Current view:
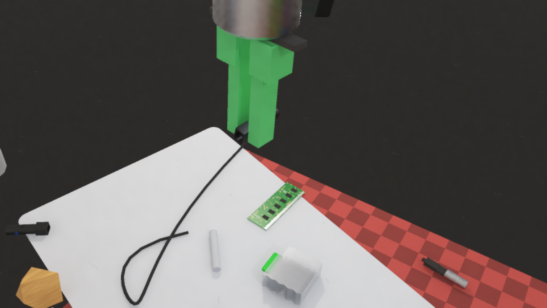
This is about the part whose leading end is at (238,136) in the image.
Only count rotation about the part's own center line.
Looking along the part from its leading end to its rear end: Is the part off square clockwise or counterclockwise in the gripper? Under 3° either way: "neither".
clockwise
